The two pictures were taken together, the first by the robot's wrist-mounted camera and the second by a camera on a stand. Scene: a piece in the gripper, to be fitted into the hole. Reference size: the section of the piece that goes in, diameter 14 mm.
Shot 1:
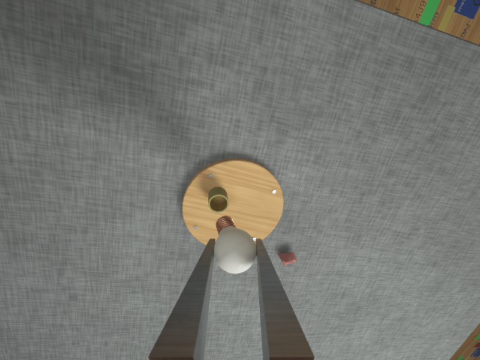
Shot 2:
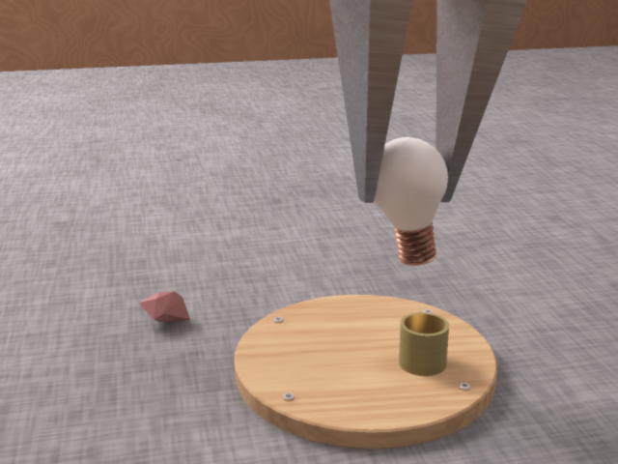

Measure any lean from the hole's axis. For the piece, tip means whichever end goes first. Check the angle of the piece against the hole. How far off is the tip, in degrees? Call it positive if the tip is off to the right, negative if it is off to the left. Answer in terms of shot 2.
+10°
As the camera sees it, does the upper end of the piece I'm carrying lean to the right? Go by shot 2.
No
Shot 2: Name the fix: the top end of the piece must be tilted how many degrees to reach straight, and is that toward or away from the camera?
2 degrees away from the camera
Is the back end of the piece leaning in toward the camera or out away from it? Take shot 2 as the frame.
toward
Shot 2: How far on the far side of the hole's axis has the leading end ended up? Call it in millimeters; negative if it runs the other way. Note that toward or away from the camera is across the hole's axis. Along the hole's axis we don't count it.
+1.1
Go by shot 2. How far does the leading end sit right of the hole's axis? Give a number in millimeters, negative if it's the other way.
-3.8
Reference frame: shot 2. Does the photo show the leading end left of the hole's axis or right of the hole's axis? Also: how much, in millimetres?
3.8 mm left
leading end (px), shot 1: (224, 222)
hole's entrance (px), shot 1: (218, 203)
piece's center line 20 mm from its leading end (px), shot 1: (230, 239)
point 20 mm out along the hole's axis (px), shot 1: (220, 215)
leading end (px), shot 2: (417, 258)
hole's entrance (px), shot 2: (424, 323)
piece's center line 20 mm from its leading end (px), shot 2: (410, 206)
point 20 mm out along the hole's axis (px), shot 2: (427, 274)
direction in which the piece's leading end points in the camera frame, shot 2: [0.17, 0.91, 0.38]
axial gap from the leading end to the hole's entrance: 25.9 mm
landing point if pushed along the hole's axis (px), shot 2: (414, 321)
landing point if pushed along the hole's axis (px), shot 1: (221, 206)
